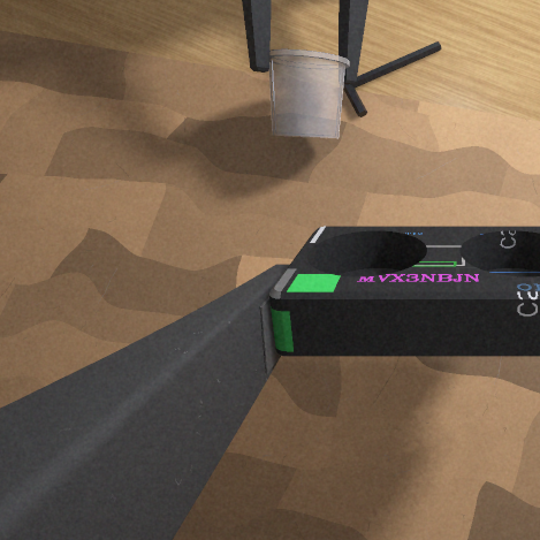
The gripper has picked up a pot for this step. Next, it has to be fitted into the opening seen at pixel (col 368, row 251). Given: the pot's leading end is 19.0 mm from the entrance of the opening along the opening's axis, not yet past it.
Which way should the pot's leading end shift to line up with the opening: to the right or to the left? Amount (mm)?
Right, 17.3 mm
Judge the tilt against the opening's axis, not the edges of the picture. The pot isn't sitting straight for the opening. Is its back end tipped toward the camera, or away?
Away
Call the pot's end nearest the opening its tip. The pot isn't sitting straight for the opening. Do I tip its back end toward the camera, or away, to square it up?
Toward
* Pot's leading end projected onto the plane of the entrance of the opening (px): [309, 181]
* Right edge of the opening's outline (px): [426, 246]
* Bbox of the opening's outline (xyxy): [307, 230, 427, 276]
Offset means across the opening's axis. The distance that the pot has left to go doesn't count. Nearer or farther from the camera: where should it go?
nearer
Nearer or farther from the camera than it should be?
farther
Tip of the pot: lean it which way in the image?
Right
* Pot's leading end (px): [306, 137]
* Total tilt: 12 deg
